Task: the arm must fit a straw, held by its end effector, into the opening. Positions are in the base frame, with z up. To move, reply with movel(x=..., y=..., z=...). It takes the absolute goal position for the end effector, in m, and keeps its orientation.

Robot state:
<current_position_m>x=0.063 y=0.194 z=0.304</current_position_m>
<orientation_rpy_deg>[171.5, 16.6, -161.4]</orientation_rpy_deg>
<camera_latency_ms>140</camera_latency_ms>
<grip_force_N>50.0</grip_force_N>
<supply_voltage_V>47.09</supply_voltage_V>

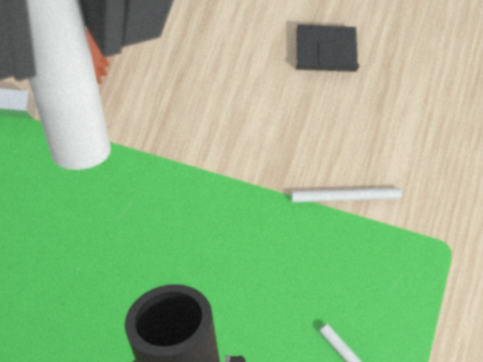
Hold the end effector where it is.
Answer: movel(x=0.063, y=0.194, z=0.304)
